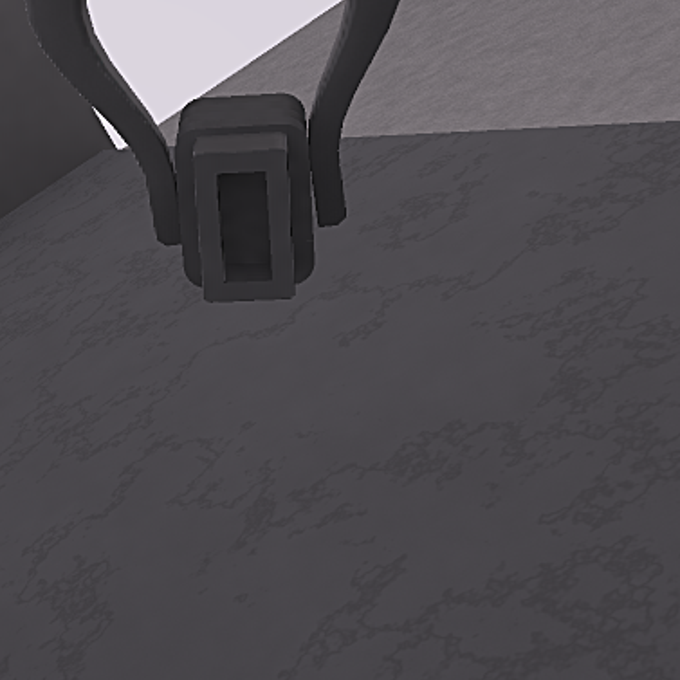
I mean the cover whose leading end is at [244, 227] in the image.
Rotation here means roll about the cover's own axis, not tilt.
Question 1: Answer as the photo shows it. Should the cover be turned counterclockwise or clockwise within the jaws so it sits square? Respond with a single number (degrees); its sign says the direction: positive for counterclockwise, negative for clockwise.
5
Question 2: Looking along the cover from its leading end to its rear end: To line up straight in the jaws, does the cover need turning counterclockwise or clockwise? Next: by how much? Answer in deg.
Counterclockwise, 5 deg
